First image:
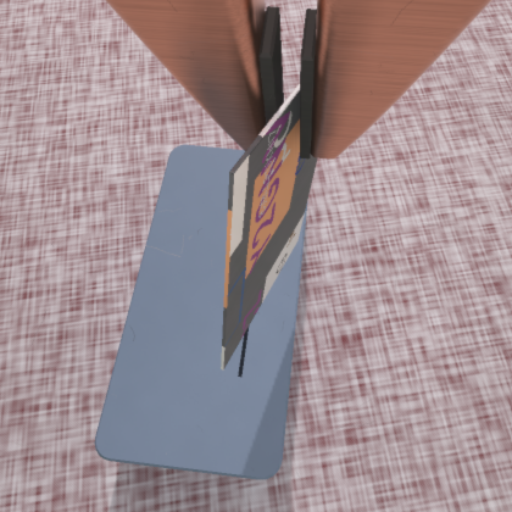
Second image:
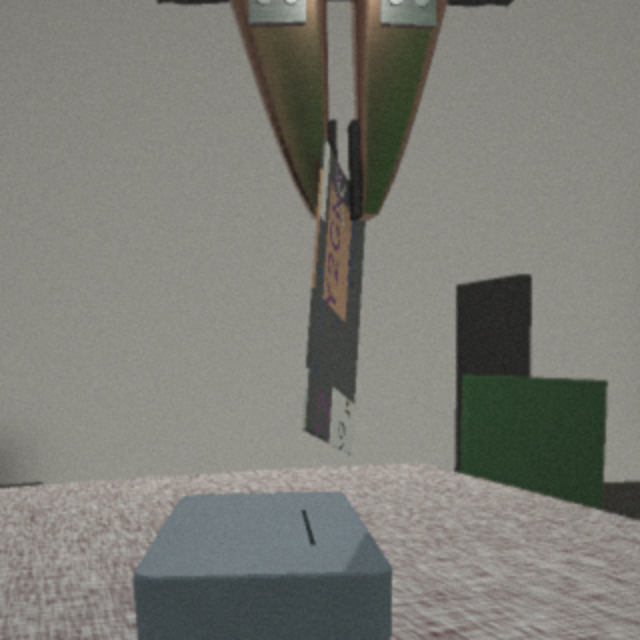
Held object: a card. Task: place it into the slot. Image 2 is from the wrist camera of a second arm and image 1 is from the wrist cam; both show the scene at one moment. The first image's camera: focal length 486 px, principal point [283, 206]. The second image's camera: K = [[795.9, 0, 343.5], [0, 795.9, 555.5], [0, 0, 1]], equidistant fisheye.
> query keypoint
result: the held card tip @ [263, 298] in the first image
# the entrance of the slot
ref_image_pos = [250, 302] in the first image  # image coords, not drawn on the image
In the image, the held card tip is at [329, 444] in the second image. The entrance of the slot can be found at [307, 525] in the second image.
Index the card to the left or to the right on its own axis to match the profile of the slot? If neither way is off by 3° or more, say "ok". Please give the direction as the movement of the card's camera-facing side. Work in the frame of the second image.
right

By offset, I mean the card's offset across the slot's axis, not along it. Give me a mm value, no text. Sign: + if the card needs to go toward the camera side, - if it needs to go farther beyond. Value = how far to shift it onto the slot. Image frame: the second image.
-5.1

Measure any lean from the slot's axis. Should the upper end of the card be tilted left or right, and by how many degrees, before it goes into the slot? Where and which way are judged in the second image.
Left, 4 degrees

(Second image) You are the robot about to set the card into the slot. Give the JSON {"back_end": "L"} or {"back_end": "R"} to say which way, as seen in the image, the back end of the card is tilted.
{"back_end": "R"}

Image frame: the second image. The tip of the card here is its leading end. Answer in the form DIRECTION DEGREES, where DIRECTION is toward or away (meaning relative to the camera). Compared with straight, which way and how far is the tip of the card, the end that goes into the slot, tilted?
toward 12

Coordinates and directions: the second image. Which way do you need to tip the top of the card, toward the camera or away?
toward

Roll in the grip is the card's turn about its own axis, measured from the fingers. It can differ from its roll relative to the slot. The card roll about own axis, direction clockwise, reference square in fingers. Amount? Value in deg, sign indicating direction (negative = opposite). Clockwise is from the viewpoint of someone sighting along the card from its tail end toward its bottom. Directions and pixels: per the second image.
19

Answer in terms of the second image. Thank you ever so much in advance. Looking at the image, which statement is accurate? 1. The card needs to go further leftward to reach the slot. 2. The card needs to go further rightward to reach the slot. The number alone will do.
1
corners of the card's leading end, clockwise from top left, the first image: [294, 242], [296, 243], [225, 366], [223, 365]
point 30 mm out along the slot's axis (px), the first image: [246, 276]
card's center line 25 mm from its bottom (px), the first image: [270, 257]
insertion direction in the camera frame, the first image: [-0.01, 0.47, 0.88]
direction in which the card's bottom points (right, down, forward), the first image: [-0.12, 0.63, 0.77]
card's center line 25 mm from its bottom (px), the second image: [334, 361]
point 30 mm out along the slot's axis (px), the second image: [306, 428]
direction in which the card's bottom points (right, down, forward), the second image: [-0.06, 1.00, 0.01]
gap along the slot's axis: 25.6 mm
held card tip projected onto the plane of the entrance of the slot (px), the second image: [329, 528]
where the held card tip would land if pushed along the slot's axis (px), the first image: [265, 318]

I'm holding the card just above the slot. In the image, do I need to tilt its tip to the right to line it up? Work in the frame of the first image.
Yes

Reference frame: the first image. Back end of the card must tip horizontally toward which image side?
Left

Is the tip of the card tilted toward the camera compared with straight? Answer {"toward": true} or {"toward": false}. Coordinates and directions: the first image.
{"toward": true}
